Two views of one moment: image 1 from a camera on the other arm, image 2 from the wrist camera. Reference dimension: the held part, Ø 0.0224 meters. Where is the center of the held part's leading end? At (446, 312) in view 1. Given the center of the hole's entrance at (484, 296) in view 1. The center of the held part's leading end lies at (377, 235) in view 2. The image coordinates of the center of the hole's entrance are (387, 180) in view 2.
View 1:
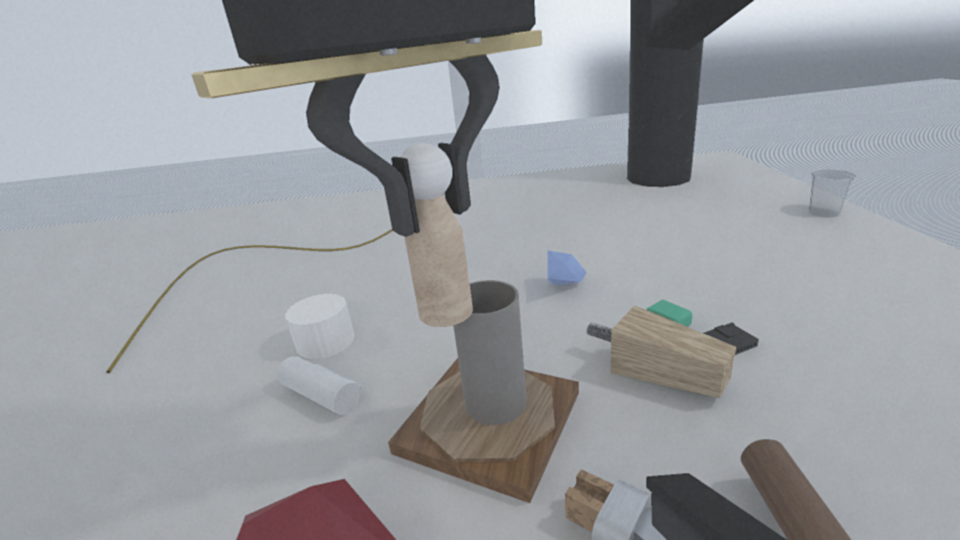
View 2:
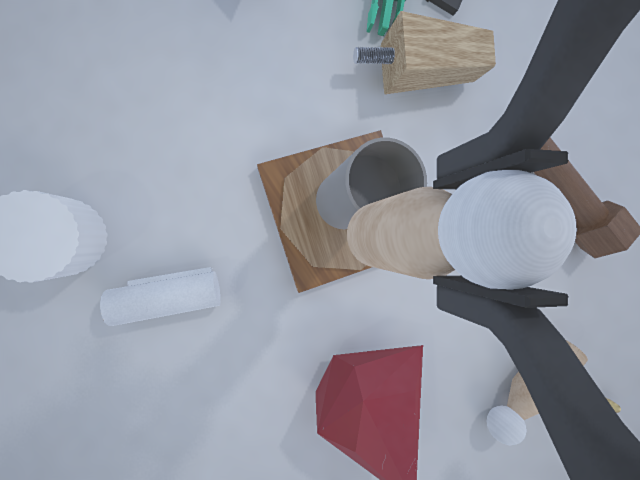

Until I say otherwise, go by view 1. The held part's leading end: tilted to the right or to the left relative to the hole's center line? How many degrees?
0°
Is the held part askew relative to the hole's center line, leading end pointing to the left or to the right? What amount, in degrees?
0°
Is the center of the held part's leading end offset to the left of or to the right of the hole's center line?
Left
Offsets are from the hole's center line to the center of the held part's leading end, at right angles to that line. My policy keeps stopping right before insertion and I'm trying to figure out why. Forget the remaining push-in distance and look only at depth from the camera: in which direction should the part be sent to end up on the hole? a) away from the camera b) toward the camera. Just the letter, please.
a
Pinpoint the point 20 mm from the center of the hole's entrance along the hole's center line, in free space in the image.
(479, 255)
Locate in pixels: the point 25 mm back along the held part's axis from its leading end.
(437, 258)
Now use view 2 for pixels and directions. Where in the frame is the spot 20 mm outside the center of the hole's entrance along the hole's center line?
(413, 168)
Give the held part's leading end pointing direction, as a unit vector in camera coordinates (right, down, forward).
[-0.18, 0.00, 0.98]
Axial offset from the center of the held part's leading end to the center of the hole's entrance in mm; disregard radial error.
0.2 mm
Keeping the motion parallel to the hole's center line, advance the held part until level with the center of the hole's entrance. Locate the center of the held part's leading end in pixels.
(377, 235)
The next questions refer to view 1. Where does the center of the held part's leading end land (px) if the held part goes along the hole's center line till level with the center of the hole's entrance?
(446, 313)
